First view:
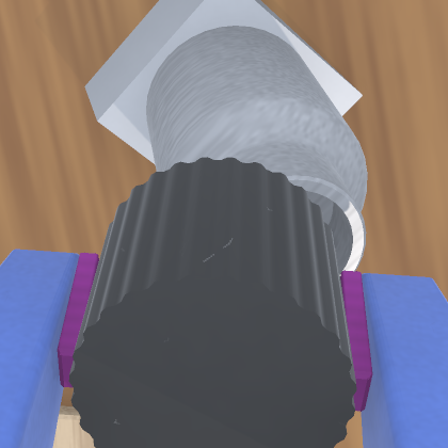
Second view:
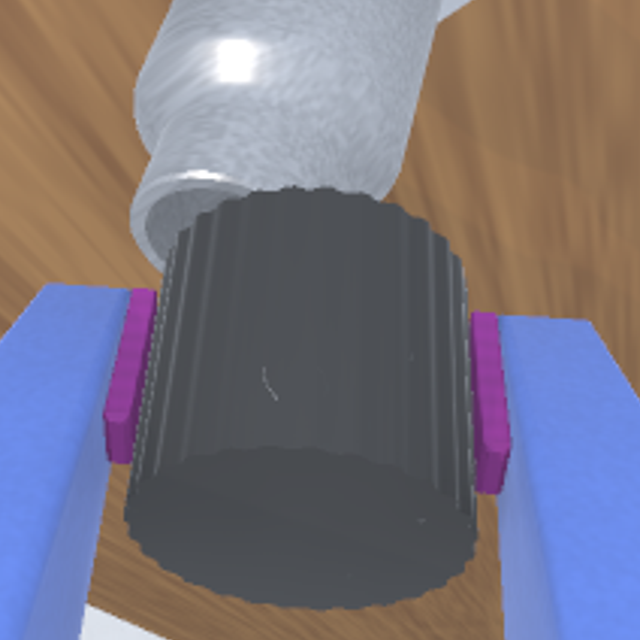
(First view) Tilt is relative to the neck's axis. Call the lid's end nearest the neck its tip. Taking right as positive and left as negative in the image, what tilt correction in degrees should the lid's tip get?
-10°

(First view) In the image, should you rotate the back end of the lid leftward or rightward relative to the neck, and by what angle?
Rightward, 10°

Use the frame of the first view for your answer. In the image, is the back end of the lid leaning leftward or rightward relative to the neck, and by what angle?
Leftward, 10°

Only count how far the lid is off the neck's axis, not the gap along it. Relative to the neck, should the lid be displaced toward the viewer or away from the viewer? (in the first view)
Away from the viewer

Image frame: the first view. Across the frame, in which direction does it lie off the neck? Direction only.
left

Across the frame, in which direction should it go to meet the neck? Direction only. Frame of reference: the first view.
right
